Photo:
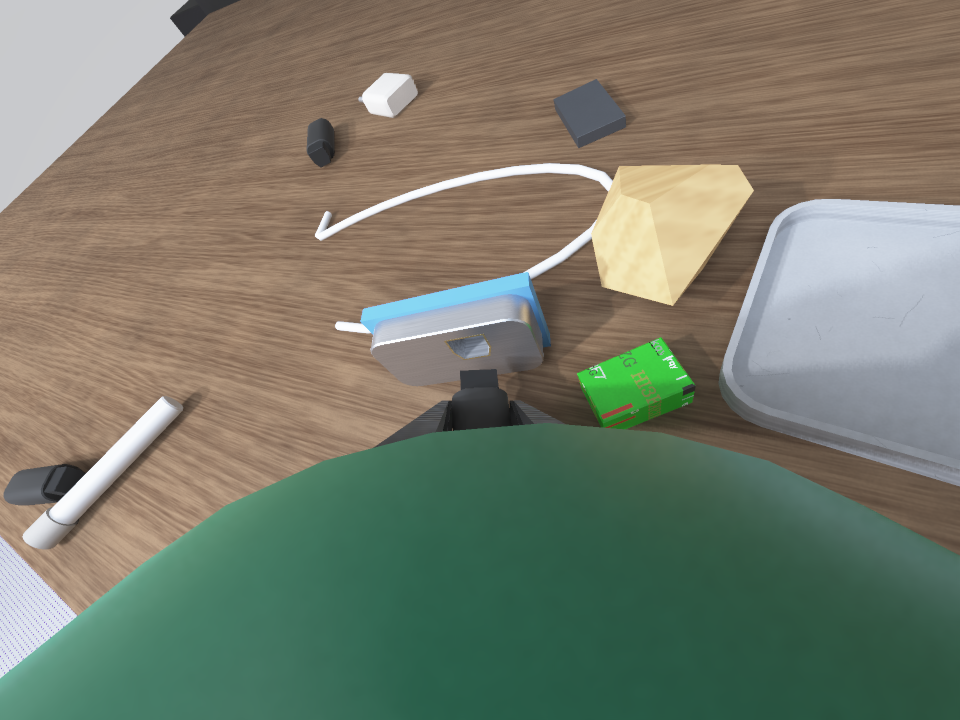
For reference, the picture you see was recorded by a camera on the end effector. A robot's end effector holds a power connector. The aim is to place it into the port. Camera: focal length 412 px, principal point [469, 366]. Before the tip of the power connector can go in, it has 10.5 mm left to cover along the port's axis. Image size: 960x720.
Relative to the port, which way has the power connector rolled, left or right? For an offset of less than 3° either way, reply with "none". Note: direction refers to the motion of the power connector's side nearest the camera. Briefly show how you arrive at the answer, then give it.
Across its leading end, its midline runs from [460, 380] to [495, 378]
Matched to the port, that would run from [461, 383] to [494, 375]
So it's rolled about 20° right
Answer: Right

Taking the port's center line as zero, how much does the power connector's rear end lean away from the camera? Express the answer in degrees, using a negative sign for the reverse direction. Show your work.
If it were straight, the power connector would be seen about 62° from end-on
It's seen about 55° from end-on
Its rear end leans 62 - 55 = 7° toward the camera, so its leading end points away from the camera
Answer: -7

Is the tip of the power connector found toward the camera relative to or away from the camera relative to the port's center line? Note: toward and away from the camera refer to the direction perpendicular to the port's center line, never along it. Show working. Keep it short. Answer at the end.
Leading end at [478, 379], port at [470, 348]
Gap along the axis ≈ 10.5 mm
Pushed straight in, it lands at [478, 356]
Its miss has a component of 8.0 px away from the camera
Scale that way ≈ 1.37 px/mm
Offset = 8.0 / 1.37 = 5.8 mm
Answer: Away

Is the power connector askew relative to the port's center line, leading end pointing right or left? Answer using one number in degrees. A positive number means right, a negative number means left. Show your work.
Leading end at [478, 379]
20 mm back along its center line: [481, 426]
If it were straight, that would be at [476, 429]
The difference has a component of 4.8 px right
At about 2.82 px/mm, that's 4.8 / 2.82 = 1.7 mm
Its rear end leans asin(1.7 / 20) = 5° that way, so its leading end points left
Answer: -5
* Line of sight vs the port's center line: 57°
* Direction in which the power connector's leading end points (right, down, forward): [-0.06, -0.80, 0.60]
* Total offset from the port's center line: 6.6 mm
